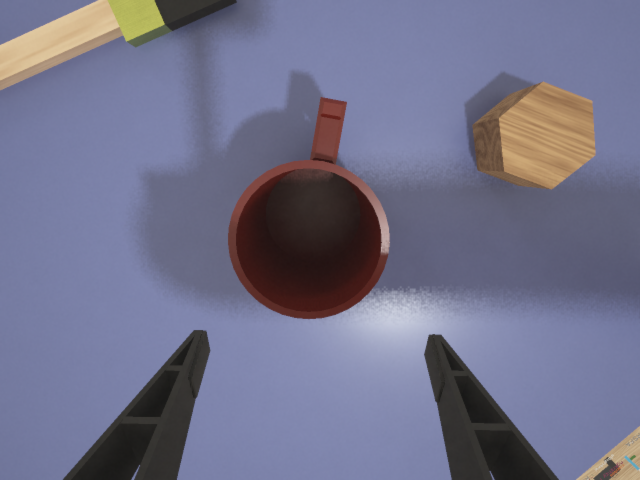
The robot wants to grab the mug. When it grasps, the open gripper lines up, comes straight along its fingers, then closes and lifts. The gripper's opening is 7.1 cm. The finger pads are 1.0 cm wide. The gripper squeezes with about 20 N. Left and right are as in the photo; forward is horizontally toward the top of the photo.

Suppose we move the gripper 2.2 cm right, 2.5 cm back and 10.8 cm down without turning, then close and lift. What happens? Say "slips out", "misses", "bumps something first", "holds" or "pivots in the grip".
misses

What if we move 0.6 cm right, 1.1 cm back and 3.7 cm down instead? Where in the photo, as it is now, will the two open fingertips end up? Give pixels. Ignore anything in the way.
[248, 329] and [418, 332]

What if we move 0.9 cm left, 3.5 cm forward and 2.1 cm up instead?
[145, 247] and [416, 252]

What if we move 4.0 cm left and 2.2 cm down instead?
[120, 315] and [307, 319]

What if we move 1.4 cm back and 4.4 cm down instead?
[236, 328] and [399, 331]

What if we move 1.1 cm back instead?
[209, 372] and [425, 376]

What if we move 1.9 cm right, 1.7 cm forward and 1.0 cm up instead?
[261, 301] and [501, 305]

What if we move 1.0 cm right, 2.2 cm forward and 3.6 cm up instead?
[204, 313] and [510, 319]
